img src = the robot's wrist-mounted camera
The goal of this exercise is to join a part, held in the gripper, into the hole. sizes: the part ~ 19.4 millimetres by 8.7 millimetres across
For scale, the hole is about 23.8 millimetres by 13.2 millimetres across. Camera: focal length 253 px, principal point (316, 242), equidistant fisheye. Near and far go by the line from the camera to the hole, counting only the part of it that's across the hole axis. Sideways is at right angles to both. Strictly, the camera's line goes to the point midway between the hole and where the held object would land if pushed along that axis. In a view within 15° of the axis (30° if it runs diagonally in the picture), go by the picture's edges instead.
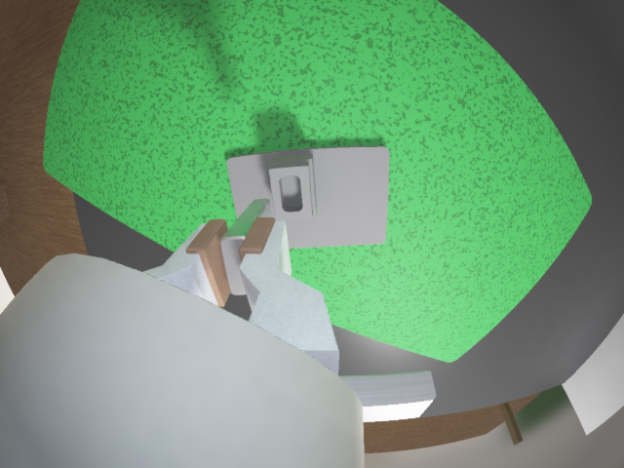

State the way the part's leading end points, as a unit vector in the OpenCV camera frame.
[-0.06, -0.36, 0.93]
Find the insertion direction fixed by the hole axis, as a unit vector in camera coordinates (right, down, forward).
[0.02, -0.49, 0.87]
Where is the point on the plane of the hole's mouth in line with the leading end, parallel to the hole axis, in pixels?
(274, 195)
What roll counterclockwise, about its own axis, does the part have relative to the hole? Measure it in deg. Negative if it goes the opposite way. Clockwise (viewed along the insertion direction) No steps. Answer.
-1
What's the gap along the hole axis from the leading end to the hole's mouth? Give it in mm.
35.1 mm
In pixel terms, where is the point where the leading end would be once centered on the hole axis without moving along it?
(282, 216)
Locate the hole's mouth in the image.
(290, 194)
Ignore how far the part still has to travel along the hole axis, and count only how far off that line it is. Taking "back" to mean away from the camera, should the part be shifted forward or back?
forward
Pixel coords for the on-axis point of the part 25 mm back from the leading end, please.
(254, 233)
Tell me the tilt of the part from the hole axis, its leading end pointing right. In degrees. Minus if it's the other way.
-1
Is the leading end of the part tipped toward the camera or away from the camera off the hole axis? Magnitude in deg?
Away, 9°
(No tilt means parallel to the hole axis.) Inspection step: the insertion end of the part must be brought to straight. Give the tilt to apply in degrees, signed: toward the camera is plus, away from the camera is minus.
9°
